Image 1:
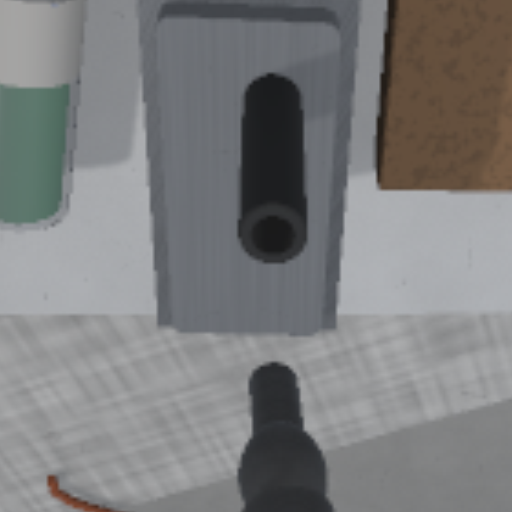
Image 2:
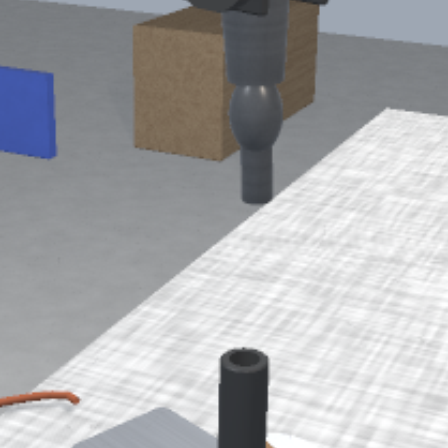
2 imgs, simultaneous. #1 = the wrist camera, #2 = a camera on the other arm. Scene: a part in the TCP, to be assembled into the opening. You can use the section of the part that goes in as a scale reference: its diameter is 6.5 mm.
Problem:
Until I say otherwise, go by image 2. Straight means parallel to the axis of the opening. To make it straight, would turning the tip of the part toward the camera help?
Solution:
Yes
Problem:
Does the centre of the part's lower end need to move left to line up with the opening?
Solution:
Yes
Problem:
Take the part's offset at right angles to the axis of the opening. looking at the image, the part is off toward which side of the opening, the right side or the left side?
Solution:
the right side
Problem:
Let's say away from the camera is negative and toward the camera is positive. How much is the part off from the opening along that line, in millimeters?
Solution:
+1 mm
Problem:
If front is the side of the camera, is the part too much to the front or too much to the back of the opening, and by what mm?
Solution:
Too much to the front, 1 mm.
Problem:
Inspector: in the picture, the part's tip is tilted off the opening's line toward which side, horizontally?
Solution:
Right
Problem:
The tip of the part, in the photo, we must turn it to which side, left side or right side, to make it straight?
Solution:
left
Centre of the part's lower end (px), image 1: (273, 380)
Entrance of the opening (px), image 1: (273, 235)
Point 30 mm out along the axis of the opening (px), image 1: (273, 355)
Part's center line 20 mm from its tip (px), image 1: (284, 487)
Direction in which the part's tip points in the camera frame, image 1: [-0.10, -0.72, 0.68]
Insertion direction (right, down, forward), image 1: [-0.04, -0.73, 0.69]
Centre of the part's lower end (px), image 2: (257, 199)
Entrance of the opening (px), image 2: (244, 358)
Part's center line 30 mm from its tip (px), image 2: (255, 55)
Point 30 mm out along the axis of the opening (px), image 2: (248, 232)
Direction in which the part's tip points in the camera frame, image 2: [0.01, 0.90, 0.43]
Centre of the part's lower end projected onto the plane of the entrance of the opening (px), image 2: (251, 361)
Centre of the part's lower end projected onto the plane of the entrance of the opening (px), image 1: (272, 224)
